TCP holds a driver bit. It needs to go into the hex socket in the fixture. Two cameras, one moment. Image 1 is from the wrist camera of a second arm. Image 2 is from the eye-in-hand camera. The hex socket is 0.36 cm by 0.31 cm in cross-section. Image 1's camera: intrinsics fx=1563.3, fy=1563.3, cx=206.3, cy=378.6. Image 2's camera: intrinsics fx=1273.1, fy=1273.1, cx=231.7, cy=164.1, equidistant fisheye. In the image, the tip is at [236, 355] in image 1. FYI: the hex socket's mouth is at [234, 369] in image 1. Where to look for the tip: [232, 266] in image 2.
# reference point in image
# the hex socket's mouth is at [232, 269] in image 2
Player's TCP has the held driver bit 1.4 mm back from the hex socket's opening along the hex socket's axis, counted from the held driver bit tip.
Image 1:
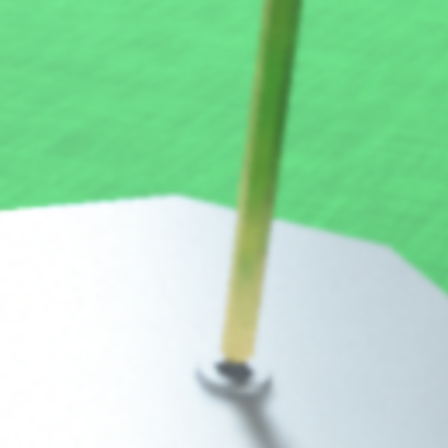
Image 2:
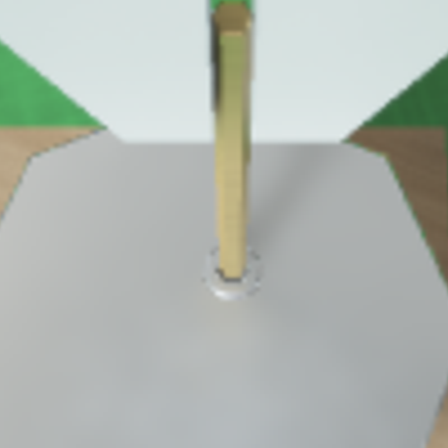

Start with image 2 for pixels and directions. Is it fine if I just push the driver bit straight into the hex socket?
Yes. It's lined up and straight, so guide it straight in.
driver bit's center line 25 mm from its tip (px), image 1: [273, 76]
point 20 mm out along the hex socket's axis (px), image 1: [263, 153]
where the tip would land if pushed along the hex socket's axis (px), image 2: [232, 269]
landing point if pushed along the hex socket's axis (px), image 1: [234, 369]
